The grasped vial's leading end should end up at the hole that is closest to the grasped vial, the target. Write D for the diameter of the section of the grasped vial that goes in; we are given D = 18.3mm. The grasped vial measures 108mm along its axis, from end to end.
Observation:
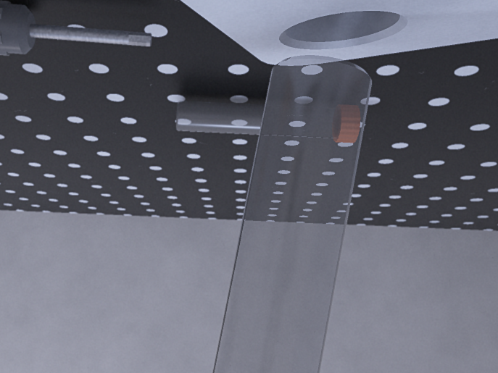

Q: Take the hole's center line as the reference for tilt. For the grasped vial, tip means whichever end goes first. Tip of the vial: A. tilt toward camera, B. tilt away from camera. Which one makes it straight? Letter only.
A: A
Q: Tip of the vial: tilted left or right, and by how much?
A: Right by 12°
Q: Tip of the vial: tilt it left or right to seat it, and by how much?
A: Left by 12°
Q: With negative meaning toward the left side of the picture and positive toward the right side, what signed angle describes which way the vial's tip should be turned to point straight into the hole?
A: -12°
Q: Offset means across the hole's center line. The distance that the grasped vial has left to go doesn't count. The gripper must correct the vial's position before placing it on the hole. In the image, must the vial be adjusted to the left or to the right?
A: To the right
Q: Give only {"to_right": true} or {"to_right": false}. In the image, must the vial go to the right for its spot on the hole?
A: {"to_right": true}
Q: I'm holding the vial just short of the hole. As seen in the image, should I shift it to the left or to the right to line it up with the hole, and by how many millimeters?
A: To the right, 4 mm
